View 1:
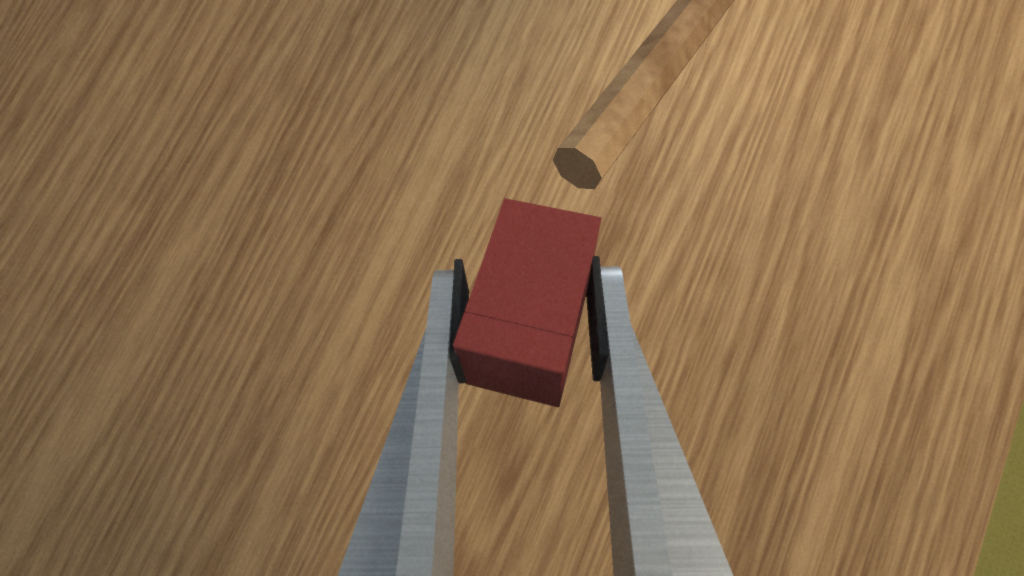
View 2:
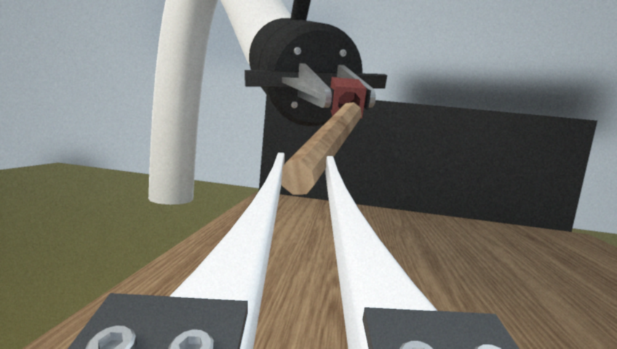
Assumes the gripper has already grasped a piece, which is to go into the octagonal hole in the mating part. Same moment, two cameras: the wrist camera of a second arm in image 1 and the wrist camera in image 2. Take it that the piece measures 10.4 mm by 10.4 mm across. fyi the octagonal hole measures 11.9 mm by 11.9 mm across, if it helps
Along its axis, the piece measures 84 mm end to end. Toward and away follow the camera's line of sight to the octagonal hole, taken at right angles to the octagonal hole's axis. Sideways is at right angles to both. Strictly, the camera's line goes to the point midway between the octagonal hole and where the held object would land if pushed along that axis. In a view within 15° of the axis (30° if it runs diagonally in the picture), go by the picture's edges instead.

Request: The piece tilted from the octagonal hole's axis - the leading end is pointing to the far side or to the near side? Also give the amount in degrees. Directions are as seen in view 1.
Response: far side, 3°
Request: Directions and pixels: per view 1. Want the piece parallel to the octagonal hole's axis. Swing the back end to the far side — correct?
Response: yes
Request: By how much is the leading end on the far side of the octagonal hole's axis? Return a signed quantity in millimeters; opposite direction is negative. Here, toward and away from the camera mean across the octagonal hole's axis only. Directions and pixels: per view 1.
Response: 1.0
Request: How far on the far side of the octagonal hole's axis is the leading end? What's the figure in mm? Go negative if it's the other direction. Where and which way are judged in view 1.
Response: 1.0
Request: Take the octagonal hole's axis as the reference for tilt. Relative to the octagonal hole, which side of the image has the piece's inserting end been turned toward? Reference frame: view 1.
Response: Left
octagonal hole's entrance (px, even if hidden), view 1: (550, 235)
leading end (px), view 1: (576, 168)
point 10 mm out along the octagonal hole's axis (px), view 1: (563, 192)
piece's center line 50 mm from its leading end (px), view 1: (688, 24)
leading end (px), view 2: (350, 113)
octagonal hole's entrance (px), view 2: (349, 102)
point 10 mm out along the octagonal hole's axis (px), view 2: (351, 107)
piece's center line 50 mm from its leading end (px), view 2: (325, 143)
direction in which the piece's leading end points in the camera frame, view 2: [0.30, -0.39, 0.87]
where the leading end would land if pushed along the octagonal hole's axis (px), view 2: (346, 104)
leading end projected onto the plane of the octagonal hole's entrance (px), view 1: (556, 240)
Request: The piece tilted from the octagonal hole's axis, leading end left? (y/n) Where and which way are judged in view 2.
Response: no
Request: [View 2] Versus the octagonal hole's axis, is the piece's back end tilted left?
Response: yes
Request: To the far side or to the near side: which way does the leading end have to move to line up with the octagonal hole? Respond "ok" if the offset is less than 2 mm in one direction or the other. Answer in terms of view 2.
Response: ok
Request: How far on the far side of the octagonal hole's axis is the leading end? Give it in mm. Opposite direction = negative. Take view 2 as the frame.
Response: 0.3
